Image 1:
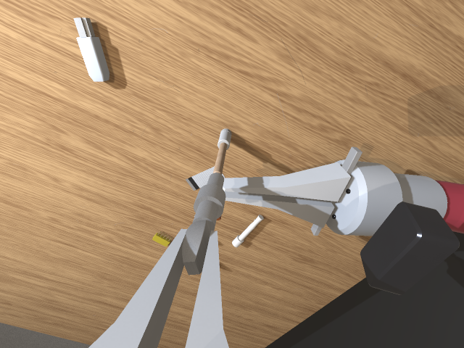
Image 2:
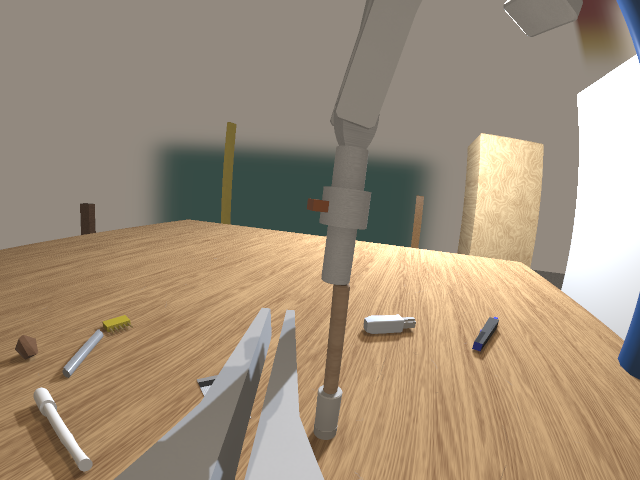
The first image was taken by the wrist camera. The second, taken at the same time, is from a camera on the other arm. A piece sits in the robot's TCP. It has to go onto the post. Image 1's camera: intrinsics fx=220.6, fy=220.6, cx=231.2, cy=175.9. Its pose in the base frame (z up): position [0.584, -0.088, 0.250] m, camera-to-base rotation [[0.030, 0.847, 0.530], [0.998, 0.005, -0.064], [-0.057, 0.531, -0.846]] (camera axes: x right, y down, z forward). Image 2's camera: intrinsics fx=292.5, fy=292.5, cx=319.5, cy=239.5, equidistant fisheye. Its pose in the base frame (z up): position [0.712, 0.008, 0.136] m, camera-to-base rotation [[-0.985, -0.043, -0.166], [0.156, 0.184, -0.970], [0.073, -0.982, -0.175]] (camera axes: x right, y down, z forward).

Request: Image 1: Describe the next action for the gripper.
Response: Tilt the piece's tail end 3° further from the camera, pivoting on its leading end. Shift the piece 3 mm nearer to the camera. Then push it straight on.
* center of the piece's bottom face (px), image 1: (216, 179)
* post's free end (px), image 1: (217, 175)
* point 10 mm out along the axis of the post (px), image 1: (215, 182)
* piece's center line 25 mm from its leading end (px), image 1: (211, 195)
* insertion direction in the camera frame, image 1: [0.06, -0.53, 0.85]
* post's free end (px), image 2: (341, 283)
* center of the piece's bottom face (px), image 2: (335, 280)
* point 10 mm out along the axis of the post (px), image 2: (344, 261)
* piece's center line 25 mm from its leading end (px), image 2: (342, 224)
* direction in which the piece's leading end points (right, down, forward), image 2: [-0.12, 0.98, 0.14]
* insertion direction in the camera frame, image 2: [-0.07, 0.98, 0.17]
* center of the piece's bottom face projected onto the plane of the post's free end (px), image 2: (335, 283)
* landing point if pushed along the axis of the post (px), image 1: (216, 178)
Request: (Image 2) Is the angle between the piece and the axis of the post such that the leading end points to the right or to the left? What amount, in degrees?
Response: 3° left
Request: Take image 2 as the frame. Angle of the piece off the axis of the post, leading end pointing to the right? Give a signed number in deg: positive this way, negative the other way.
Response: -3
